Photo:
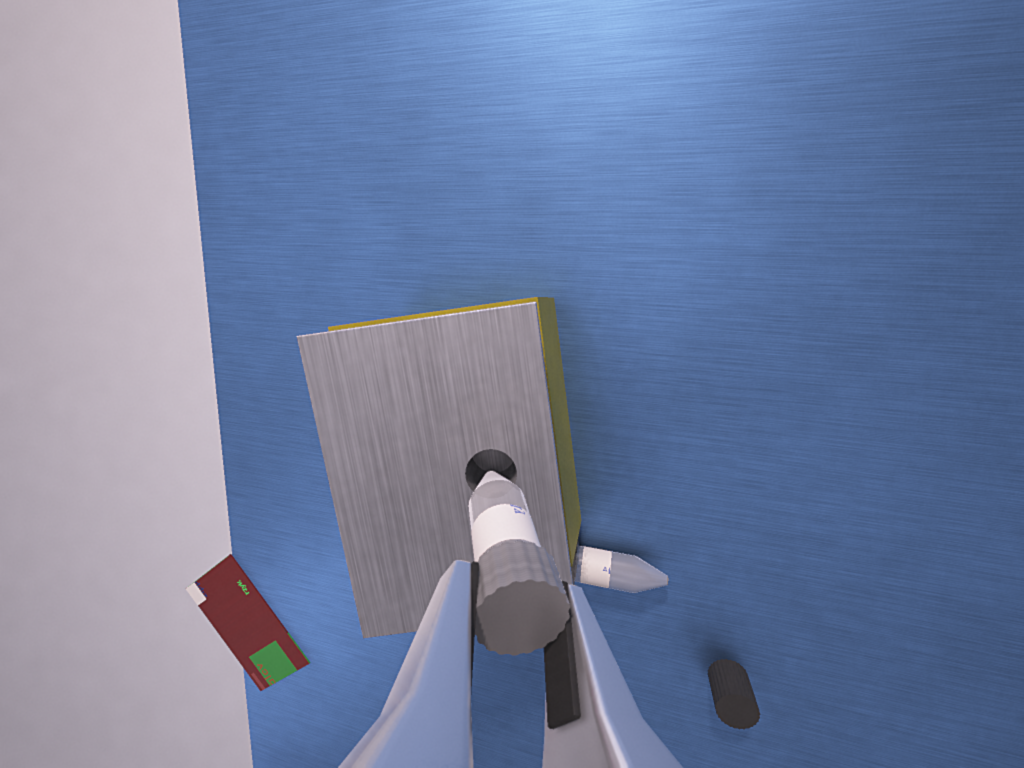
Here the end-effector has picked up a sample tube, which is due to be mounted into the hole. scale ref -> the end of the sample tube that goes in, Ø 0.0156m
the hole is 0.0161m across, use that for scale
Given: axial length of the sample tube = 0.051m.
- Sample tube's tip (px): (490, 476)
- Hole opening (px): (491, 474)
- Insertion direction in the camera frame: [0.00, -0.16, 0.99]
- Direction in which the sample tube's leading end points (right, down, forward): [-0.16, -0.34, 0.93]
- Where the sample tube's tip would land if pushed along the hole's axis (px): (491, 474)
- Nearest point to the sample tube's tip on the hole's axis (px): (490, 476)
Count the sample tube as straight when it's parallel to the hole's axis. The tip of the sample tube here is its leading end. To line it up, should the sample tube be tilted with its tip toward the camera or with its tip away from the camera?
Tilt it 10° with its tip away from the camera.
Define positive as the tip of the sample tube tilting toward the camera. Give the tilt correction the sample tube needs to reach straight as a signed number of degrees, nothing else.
-10
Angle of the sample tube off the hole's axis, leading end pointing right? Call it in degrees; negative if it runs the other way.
-11
